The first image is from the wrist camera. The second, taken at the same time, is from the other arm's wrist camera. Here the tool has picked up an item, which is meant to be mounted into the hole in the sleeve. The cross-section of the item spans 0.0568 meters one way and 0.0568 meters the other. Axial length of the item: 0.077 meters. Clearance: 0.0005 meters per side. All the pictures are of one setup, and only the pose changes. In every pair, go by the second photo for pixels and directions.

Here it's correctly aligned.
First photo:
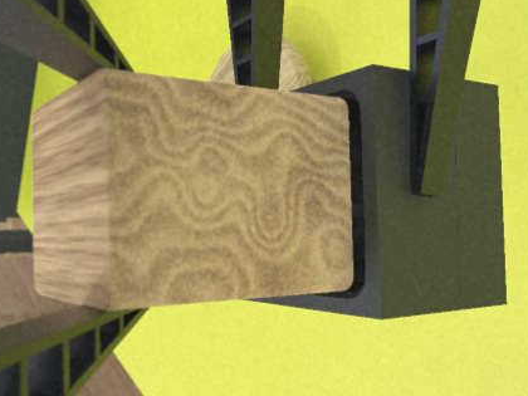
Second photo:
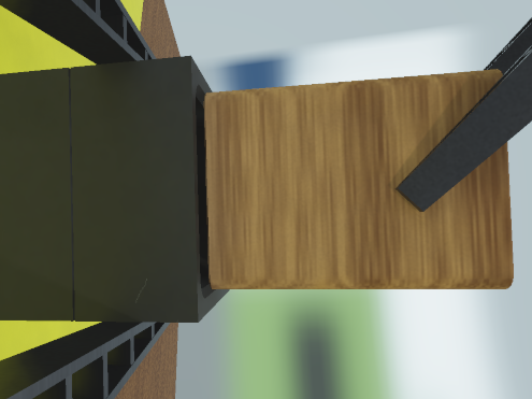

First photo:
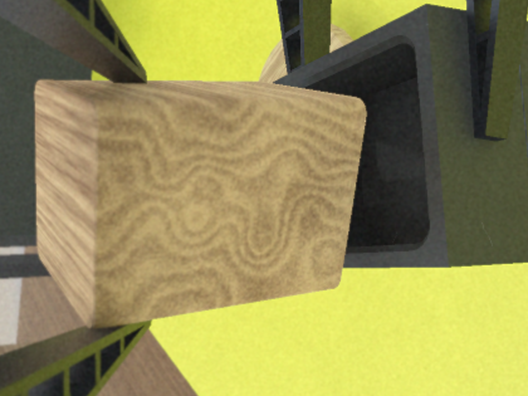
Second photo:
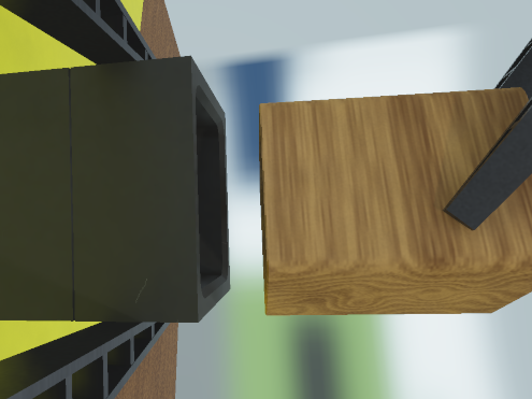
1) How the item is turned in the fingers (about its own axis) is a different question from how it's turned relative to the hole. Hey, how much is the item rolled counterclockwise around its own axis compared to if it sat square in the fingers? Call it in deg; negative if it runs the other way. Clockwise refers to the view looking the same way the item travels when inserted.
-19
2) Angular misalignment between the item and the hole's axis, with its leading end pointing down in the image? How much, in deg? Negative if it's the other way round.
0
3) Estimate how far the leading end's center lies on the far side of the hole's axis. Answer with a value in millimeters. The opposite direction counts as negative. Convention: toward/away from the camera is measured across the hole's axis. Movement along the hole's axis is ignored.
5.5
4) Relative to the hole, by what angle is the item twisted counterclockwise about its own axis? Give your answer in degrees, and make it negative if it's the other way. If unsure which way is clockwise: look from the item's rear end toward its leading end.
-22

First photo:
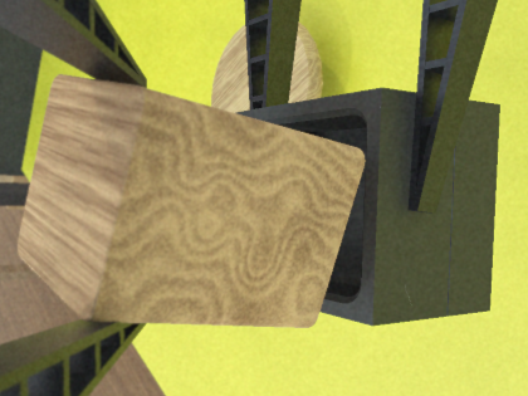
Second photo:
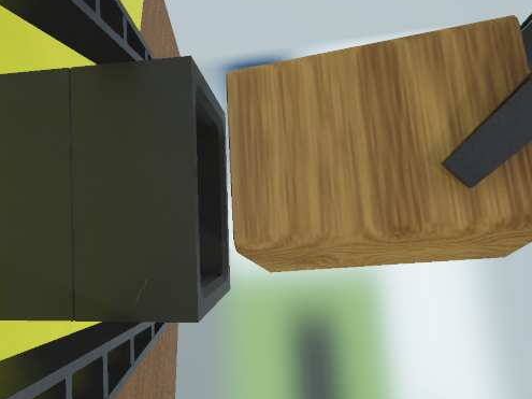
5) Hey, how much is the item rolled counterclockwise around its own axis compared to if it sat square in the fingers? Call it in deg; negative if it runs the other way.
-17
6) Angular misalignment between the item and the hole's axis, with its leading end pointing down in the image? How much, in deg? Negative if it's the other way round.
4
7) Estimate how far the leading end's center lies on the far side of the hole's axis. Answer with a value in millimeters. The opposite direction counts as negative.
5.4
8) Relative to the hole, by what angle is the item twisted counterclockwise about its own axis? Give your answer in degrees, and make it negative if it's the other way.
-12

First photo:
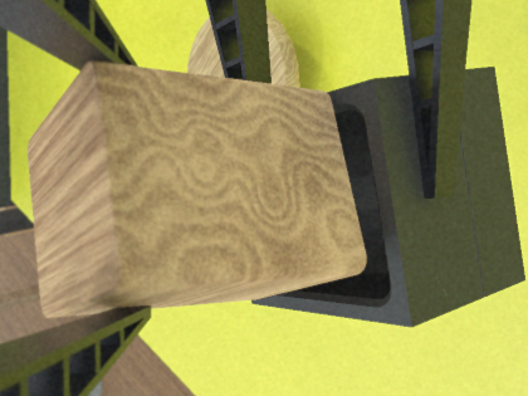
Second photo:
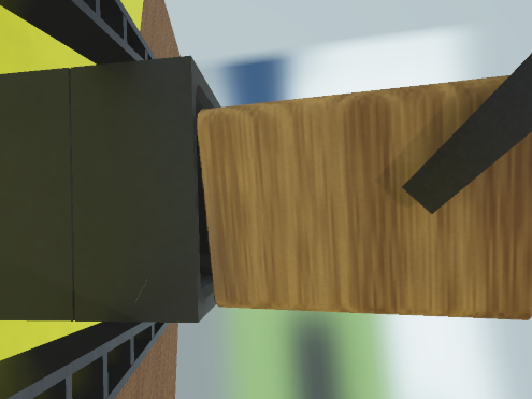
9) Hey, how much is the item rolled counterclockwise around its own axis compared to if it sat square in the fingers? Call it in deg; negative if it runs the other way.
14
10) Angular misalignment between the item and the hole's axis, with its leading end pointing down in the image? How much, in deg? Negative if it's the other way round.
0
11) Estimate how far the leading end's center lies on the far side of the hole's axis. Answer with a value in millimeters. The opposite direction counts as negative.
-3.6
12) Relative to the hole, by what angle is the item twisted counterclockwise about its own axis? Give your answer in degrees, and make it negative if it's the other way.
14

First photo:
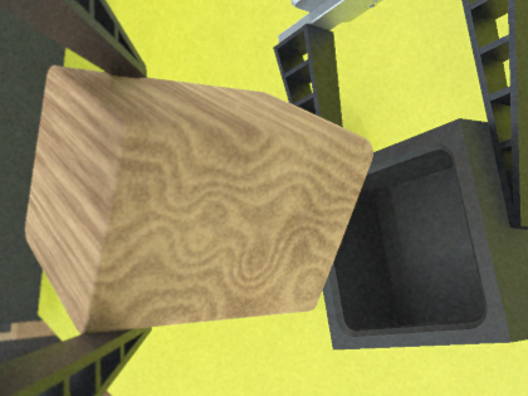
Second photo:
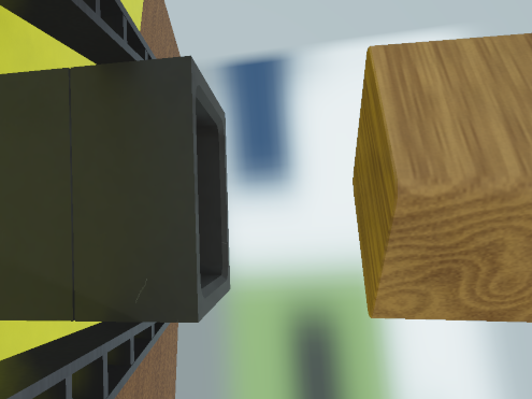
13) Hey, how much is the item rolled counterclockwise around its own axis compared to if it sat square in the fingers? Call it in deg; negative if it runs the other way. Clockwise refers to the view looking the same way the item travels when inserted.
-28
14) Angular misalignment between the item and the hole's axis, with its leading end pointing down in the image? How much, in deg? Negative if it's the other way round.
-1
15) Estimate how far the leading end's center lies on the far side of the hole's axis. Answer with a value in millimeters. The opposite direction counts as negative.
-18.0

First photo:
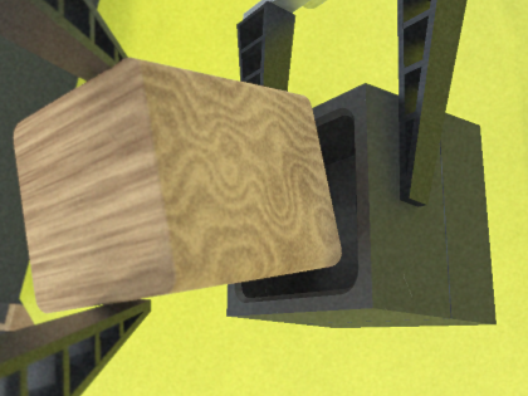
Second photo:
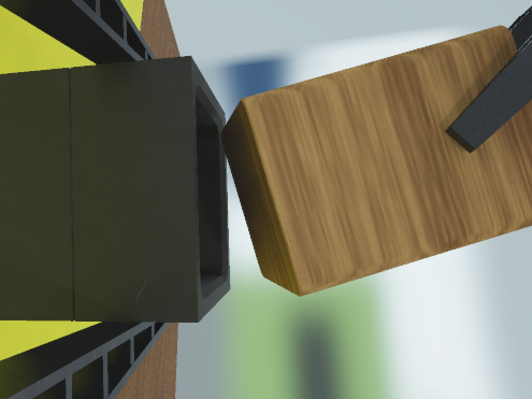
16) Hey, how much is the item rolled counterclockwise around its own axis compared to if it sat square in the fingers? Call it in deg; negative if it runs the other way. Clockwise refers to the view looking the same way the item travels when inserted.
10
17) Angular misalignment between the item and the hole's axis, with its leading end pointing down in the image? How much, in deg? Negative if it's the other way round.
14
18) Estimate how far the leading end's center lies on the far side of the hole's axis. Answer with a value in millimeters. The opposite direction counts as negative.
-4.2
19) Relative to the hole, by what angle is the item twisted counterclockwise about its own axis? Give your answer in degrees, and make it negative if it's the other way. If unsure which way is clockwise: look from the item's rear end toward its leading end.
2
